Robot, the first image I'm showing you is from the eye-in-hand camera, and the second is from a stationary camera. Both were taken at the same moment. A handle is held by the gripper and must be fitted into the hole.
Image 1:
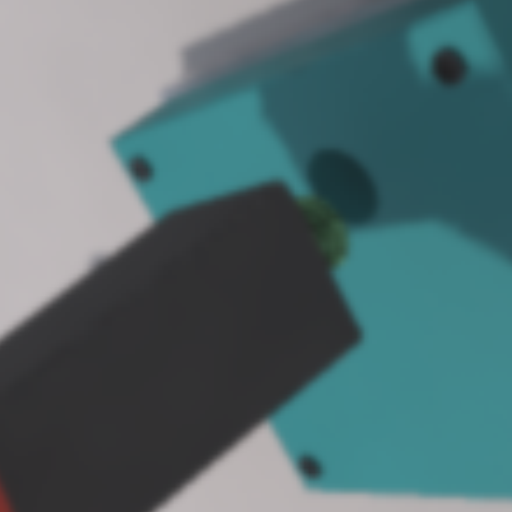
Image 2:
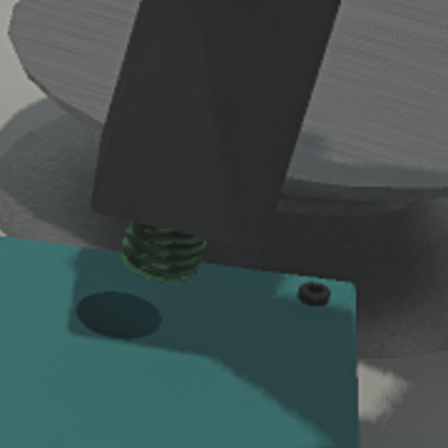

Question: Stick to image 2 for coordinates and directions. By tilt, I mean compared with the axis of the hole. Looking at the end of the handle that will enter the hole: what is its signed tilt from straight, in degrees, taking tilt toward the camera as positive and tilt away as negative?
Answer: 2°

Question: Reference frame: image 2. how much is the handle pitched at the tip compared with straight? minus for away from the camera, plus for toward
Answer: +2°

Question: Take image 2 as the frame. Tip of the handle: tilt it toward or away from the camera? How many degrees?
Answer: Away, 2°

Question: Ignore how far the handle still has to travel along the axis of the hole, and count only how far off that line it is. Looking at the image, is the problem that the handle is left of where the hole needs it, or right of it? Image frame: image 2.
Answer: It's right of it.

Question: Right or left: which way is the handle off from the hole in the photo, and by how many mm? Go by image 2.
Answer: Right, 3.6 mm

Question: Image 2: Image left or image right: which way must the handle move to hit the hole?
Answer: Image left

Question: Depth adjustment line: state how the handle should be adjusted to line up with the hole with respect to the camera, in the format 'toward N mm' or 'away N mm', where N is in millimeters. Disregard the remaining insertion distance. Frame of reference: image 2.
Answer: away 1.1 mm

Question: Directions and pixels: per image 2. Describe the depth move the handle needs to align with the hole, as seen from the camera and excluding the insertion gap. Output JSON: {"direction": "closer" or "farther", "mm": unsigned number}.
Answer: {"direction": "farther", "mm": 1.1}

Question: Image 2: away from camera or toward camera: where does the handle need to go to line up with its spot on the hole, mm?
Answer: away from camera, 1.1 mm

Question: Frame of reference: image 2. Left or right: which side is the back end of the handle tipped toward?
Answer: Right
